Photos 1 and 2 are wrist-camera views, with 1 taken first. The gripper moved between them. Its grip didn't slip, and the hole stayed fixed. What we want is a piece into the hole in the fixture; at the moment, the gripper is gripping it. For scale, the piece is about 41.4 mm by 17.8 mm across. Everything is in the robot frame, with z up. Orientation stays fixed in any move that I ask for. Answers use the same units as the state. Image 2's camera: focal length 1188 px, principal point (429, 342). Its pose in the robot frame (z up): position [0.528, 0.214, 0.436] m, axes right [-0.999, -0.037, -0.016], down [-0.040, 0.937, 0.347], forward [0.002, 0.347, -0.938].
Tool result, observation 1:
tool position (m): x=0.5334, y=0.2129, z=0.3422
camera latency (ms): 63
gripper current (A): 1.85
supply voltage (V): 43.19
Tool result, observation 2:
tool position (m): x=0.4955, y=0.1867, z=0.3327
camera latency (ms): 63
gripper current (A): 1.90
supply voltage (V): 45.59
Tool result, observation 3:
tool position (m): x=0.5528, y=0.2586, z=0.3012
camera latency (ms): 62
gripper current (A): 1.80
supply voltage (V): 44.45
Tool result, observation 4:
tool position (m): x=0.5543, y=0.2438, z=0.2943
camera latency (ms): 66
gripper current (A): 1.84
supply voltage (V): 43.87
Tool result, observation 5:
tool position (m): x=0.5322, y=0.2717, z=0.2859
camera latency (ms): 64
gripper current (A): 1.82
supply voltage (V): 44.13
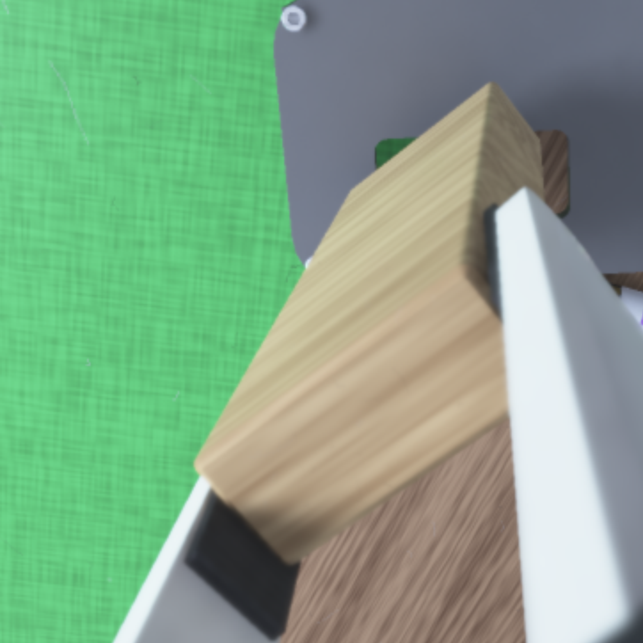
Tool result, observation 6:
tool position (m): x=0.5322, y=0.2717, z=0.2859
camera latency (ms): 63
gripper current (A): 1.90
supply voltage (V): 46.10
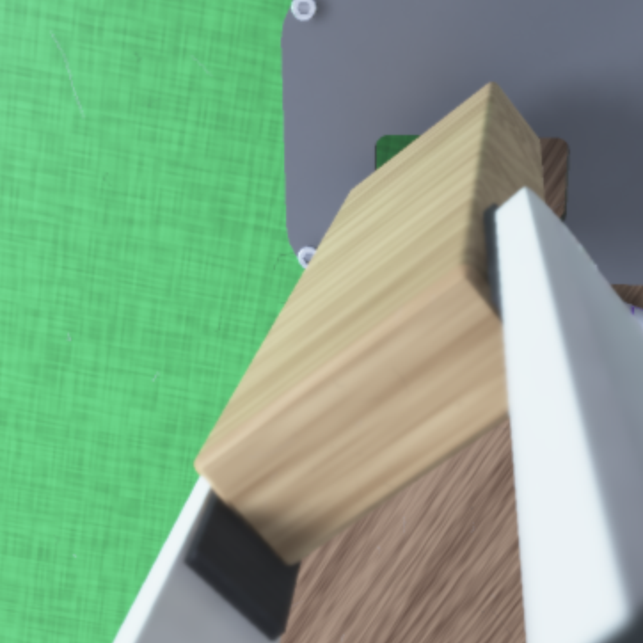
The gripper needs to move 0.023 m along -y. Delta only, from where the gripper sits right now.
x=0.0000, y=-0.0230, z=0.0000
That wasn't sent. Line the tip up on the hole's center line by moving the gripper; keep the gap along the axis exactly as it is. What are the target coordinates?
x=0.5257, y=0.2765, z=0.2859
